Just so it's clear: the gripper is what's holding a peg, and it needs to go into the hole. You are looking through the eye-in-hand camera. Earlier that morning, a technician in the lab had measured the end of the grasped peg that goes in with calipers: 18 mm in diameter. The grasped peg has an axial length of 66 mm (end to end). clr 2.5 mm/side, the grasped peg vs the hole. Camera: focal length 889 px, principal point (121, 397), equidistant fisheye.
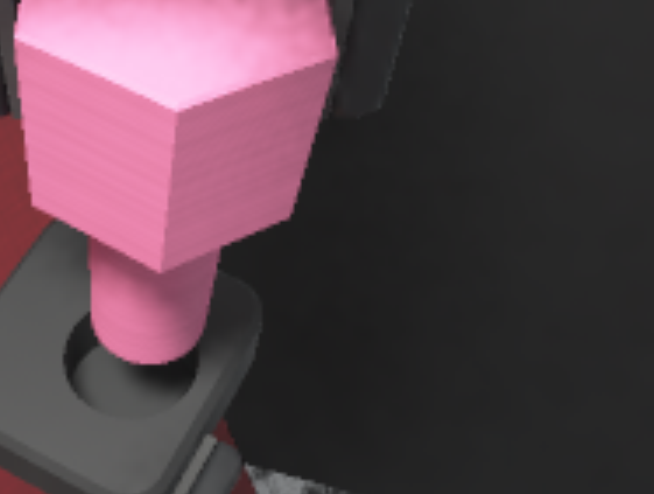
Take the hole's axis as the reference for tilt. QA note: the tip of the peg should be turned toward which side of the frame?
Right
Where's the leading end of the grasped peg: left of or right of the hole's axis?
Right
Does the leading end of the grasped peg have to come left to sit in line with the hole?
Yes
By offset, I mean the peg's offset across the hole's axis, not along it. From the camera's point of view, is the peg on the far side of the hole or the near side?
The far side
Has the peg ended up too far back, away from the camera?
Yes
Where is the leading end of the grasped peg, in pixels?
(148, 312)
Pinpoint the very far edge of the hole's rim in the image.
(130, 298)
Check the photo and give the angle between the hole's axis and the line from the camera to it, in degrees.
27°
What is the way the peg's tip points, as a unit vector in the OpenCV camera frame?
[-0.02, 0.41, 0.91]
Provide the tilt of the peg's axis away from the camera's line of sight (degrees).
30°
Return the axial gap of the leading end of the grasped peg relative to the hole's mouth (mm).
12.4 mm
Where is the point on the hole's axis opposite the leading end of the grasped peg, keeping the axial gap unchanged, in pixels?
(129, 320)
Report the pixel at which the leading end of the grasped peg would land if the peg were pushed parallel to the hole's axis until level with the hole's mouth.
(148, 349)
